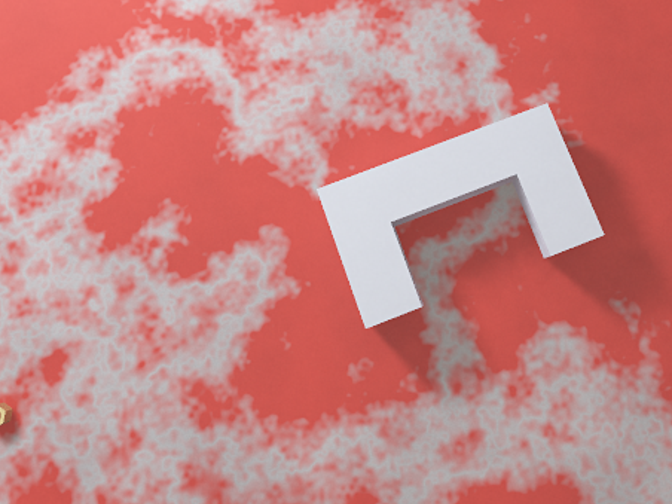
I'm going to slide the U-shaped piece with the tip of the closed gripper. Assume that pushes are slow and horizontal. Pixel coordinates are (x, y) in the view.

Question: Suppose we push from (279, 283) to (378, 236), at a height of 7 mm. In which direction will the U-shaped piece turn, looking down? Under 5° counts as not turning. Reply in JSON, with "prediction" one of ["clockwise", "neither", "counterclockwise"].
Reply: {"prediction": "neither"}
